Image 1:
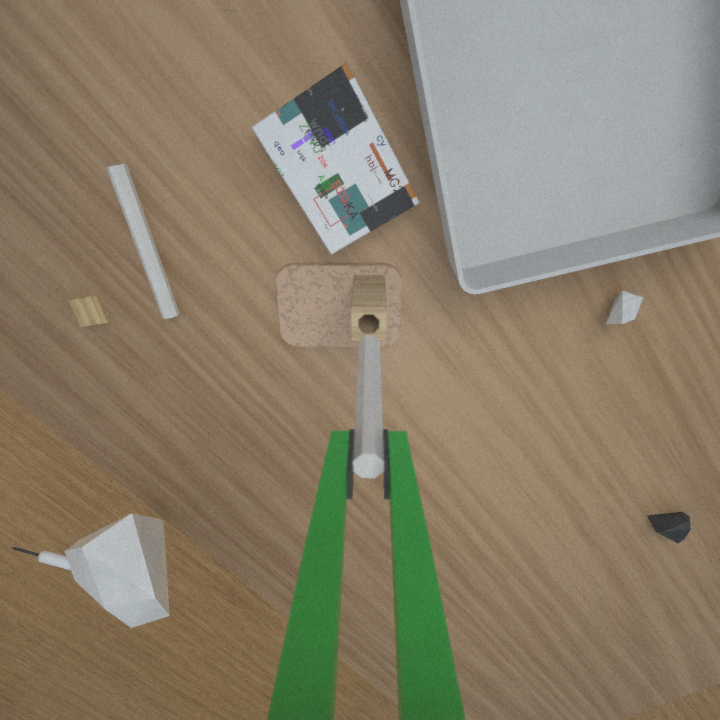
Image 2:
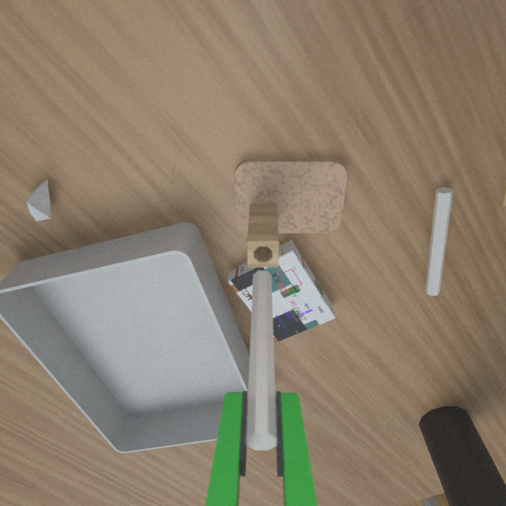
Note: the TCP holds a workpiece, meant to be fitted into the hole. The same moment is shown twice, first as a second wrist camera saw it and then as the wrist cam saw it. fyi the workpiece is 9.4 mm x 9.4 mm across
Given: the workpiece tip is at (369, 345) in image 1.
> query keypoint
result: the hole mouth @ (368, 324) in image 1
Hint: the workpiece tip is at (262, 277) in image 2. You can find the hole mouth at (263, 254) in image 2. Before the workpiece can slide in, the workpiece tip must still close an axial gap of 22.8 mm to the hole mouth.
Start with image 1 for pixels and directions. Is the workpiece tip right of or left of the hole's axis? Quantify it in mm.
right, 1 mm
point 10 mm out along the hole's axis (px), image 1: (368, 332)
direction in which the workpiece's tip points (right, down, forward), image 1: [0.01, -0.46, 0.89]
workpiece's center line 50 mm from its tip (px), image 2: (261, 352)
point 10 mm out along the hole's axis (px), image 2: (263, 264)
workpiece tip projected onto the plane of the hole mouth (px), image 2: (262, 254)
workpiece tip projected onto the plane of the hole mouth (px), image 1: (369, 325)
